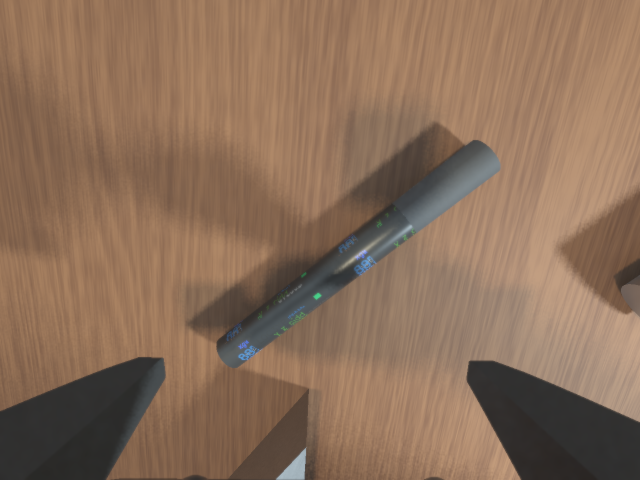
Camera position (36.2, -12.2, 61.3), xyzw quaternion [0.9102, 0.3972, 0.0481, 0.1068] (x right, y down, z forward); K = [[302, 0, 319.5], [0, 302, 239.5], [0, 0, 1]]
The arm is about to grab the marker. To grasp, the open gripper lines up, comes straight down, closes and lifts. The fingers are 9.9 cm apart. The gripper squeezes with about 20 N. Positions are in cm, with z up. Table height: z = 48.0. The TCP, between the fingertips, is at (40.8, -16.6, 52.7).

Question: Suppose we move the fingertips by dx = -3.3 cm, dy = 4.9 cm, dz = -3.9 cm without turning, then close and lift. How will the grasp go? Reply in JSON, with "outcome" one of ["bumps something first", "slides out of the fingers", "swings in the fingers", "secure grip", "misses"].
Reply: {"outcome": "bumps something first"}

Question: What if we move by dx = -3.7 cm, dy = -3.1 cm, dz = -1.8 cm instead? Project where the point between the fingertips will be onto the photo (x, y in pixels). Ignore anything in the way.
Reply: (190, 323)

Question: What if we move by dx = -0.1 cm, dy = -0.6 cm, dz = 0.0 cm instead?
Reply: (300, 377)

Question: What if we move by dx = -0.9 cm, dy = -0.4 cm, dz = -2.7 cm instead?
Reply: (295, 316)

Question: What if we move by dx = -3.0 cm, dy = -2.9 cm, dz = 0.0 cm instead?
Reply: (186, 362)

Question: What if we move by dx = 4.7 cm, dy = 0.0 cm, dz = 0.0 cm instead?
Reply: (406, 452)

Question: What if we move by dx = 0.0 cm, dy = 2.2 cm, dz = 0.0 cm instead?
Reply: (368, 326)
